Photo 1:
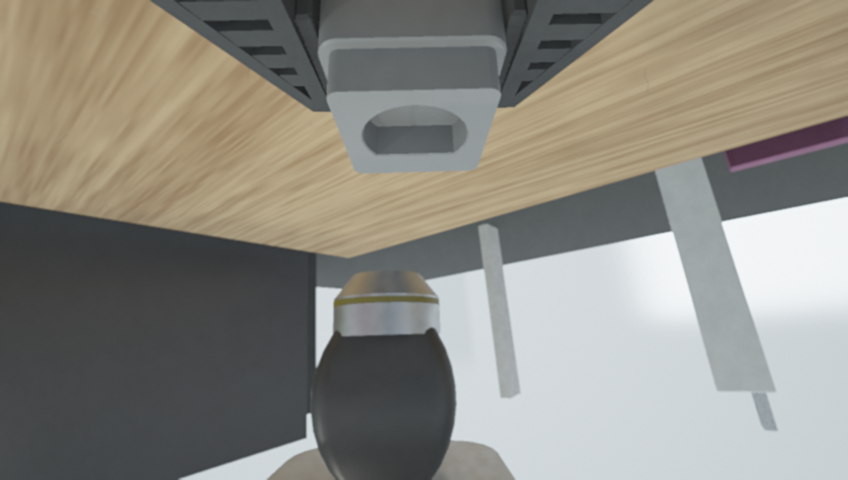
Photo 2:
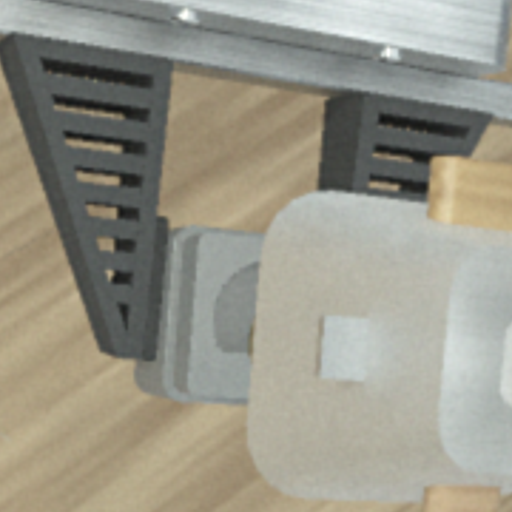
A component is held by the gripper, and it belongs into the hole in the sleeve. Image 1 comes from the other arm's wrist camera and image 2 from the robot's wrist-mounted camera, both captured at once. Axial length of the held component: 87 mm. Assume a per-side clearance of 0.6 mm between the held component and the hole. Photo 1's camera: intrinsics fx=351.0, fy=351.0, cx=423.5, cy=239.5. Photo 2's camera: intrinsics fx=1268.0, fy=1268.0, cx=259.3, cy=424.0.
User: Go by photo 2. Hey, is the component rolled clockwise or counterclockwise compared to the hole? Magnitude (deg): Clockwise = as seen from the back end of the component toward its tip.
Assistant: 0.0°
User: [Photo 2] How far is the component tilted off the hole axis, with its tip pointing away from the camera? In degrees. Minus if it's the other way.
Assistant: 0.1
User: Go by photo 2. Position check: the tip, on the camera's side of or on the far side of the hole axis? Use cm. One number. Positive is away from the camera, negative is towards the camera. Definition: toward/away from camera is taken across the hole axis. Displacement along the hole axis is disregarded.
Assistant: -0.5
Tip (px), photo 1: (387, 276)
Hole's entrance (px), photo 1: (415, 139)
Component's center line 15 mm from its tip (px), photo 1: (387, 374)
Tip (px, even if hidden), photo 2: (295, 344)
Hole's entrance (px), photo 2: (268, 320)
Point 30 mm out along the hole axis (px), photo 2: (354, 323)
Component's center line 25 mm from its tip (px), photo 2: (378, 351)
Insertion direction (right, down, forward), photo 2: [-0.38, -0.09, 0.92]
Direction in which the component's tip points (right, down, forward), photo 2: [-0.37, -0.09, 0.92]
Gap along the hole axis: 2.3 cm
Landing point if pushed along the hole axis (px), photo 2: (235, 339)
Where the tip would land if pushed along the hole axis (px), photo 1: (386, 150)
